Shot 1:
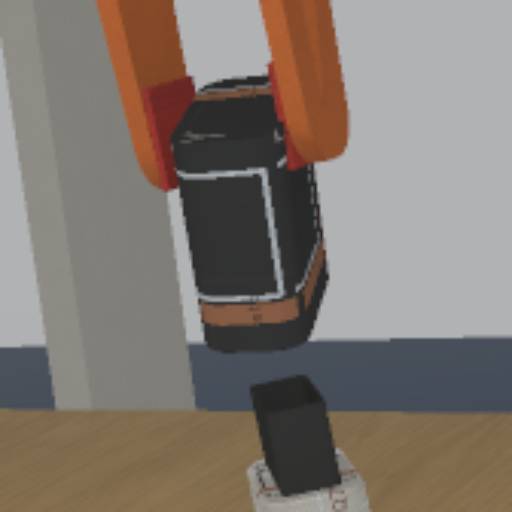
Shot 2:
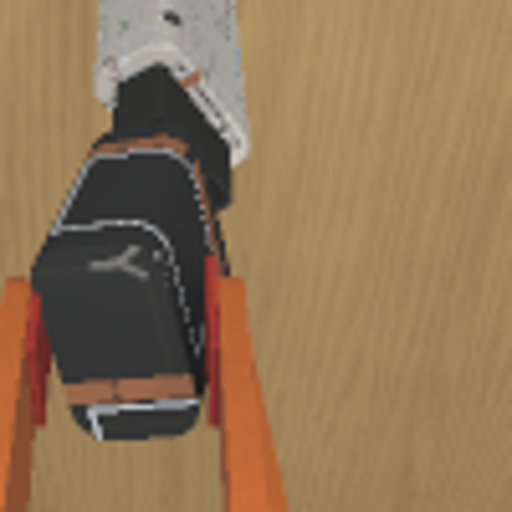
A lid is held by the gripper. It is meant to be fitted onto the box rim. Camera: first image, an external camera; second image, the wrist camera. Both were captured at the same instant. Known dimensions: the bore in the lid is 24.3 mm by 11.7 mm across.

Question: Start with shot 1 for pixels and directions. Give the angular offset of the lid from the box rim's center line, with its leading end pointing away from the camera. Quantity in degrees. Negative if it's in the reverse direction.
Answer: 15
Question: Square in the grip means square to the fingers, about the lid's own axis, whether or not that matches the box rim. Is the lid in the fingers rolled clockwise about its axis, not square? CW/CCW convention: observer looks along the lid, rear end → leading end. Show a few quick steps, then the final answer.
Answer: Across its leading end, its midline runs from (218, 313) to (320, 307)
Square in the fingers, that would run from (221, 308) to (317, 312)
So it's rolled about 12° anticlockwise
So: No
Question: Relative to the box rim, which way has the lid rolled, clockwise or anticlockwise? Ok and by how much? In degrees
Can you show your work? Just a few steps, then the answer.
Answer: Across its leading end, its midline runs from (218, 313) to (320, 307)
Matched to the box rim, that would run from (217, 320) to (320, 300)
So it's rolled about 19° clockwise
So: 19° clockwise
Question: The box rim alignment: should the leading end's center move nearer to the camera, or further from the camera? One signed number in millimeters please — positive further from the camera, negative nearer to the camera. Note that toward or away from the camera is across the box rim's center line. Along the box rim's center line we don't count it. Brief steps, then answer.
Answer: Shot 1: leading end at (268, 310), box rim at (285, 393)
Shot 2: leading end at (161, 214), box rim at (174, 171)
Let g be the gap along the axis, d the offset away from shot 1's camera, and s the offset to the right in shot 1
s ≈ 0.1 mm
In shot 1 it looks 13.5 mm out along the axis: 0.97 g + 0.23 d = 13.5
In shot 2 it looks 6.4 mm out along the axis: 0.63 g + 0.7 d + 0.35 s = 6.4
Solving: g = 15.0 mm, d = -4.4 mm
So: 4.4
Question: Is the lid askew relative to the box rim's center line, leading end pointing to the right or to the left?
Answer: Left
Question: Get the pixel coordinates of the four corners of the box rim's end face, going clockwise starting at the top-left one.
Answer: (248, 385), (305, 373), (326, 401), (264, 414)
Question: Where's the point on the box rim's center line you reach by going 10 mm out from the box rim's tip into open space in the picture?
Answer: (273, 335)
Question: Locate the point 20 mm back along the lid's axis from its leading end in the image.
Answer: (251, 195)
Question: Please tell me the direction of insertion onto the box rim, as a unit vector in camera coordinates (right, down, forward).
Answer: [0.23, 0.96, 0.16]
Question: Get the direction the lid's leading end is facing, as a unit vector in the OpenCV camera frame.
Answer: [0.20, 0.89, 0.41]
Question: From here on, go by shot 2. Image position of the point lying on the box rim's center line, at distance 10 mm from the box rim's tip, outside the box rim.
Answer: (175, 211)
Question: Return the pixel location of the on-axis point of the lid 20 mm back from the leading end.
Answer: (137, 286)
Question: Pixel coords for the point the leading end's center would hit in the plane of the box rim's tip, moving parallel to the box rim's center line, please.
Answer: (161, 152)
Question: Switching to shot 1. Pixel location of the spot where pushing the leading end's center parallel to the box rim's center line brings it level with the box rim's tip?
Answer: (287, 399)
